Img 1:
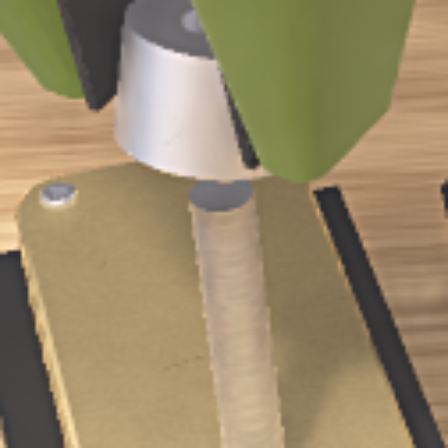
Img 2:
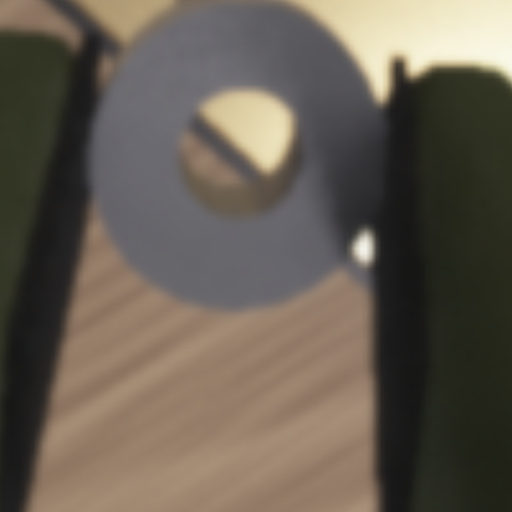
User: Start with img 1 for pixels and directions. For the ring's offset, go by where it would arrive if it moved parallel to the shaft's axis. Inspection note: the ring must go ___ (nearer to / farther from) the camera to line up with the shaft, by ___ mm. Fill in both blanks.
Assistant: Farther from, 3.3 mm
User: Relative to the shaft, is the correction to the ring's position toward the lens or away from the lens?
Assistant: Away from the lens
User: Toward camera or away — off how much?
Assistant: 3.3 mm toward the camera.
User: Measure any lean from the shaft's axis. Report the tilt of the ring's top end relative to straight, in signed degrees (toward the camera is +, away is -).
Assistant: -10°
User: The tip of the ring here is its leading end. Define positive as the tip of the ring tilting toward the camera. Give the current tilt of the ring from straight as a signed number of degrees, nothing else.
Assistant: 10
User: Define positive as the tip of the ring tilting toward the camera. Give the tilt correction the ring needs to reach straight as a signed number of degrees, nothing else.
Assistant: -10
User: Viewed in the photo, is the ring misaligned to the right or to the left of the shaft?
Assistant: Left
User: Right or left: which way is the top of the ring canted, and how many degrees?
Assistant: Right, 13 degrees
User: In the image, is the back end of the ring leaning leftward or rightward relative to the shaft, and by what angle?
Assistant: Rightward, 13°
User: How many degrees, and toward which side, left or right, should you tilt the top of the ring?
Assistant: 13 degrees, left
